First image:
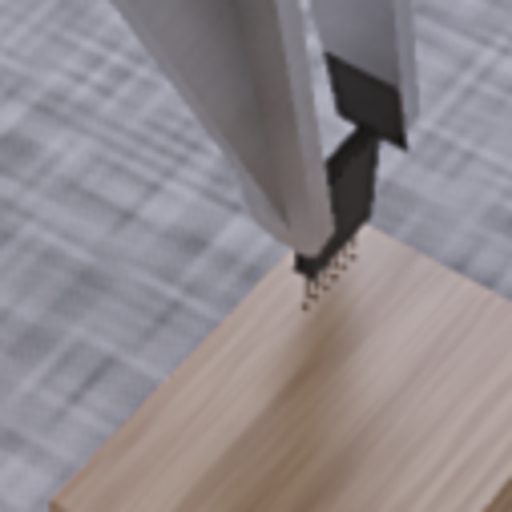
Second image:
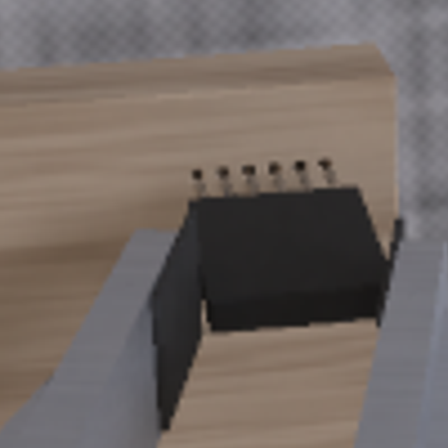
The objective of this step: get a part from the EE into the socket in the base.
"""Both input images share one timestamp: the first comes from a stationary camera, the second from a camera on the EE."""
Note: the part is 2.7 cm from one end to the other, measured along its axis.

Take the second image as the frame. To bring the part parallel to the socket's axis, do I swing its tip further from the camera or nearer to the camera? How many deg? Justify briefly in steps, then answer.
If it were straight, the part would be seen about 25° from end-on
It's seen about 26° from end-on
Its back end leans 26 - 25 = 1° further from the camera, so its tip points nearer to the camera
So: 1° further
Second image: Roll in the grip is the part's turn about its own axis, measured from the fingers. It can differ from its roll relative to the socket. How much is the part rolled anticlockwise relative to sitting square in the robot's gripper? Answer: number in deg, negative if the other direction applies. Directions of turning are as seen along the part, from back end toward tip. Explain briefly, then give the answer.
Across its tip, its midline runs from (196, 183) to (332, 172)
Square in the fingers, that would run from (196, 183) to (332, 172)
So it's rolled about 0°
So: 0
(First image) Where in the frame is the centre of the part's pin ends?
(329, 272)
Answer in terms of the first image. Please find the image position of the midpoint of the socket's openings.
(329, 281)
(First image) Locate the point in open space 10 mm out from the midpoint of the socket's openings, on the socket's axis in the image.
(332, 237)
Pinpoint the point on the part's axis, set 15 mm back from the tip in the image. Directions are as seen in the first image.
(336, 209)
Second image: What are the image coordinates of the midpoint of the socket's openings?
(261, 170)
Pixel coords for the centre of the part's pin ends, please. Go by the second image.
(264, 178)
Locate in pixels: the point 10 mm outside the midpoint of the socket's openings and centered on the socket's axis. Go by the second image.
(277, 210)
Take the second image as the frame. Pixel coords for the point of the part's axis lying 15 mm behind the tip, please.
(284, 247)
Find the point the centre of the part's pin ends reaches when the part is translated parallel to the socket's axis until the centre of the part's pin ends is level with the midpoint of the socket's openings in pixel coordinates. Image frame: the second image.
(261, 169)
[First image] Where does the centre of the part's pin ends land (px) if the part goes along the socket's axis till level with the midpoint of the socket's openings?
(329, 281)
